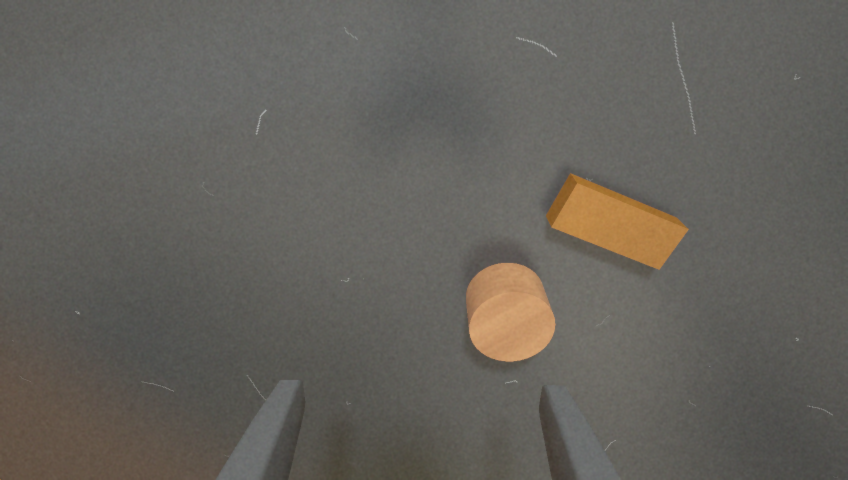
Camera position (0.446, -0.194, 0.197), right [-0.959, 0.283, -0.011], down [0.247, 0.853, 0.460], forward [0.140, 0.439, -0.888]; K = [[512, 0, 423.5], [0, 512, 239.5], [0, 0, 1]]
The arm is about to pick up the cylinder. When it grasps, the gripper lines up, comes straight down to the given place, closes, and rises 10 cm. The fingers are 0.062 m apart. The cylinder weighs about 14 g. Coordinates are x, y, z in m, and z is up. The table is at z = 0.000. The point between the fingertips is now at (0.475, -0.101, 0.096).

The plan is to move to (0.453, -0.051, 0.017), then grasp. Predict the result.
It's held firmly, and lifts cleanly.

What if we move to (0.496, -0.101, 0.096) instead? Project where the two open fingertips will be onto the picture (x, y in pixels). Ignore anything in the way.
(231, 408) and (462, 413)

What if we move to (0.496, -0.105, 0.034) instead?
(284, 274) and (451, 277)

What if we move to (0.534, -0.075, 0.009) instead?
(249, 321) and (386, 323)

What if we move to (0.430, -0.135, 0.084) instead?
(436, 216) and (693, 221)
